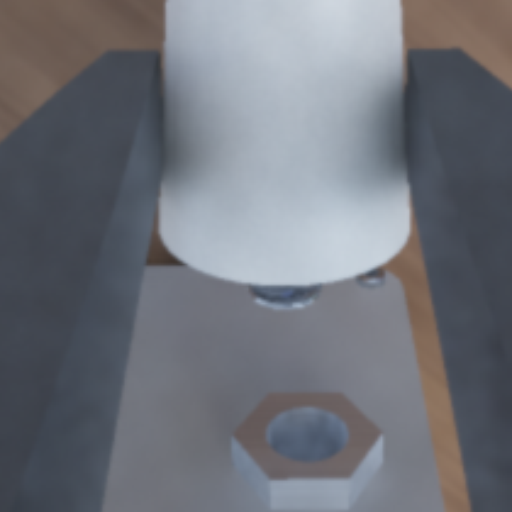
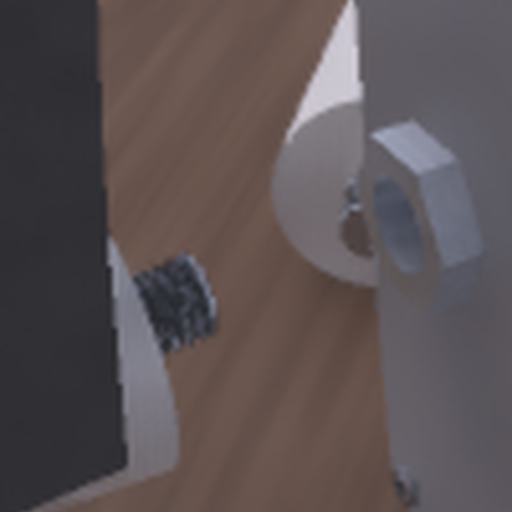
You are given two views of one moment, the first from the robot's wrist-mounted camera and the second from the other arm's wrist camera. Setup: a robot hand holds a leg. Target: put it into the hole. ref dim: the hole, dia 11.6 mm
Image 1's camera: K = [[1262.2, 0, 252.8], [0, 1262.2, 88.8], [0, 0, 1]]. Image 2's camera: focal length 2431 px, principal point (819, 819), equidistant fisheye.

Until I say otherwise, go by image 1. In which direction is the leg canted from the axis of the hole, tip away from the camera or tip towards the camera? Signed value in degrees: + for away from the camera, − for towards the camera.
-3

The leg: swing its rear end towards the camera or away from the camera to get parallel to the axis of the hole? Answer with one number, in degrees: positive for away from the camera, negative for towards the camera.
-3

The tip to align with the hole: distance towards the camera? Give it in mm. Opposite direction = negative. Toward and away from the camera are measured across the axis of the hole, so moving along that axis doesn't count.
-2

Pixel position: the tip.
(284, 290)

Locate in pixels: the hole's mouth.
(307, 433)

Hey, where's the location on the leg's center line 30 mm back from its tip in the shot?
(283, 77)

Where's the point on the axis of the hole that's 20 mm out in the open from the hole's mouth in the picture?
(307, 315)

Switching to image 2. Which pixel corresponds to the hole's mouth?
(397, 225)

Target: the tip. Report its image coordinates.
(200, 294)

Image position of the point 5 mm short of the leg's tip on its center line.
(157, 311)

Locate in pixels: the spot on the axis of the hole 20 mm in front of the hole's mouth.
(235, 281)

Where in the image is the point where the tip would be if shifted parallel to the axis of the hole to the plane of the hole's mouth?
(409, 221)

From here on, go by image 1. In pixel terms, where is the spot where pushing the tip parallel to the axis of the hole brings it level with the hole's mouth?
(285, 443)
